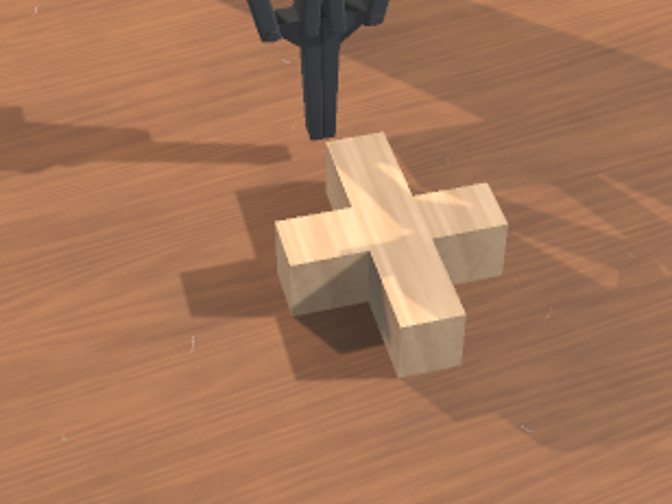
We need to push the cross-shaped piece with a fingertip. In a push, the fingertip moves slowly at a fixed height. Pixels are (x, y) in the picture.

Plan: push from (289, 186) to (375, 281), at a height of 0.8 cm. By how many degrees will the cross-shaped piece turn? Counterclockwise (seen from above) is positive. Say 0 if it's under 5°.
17
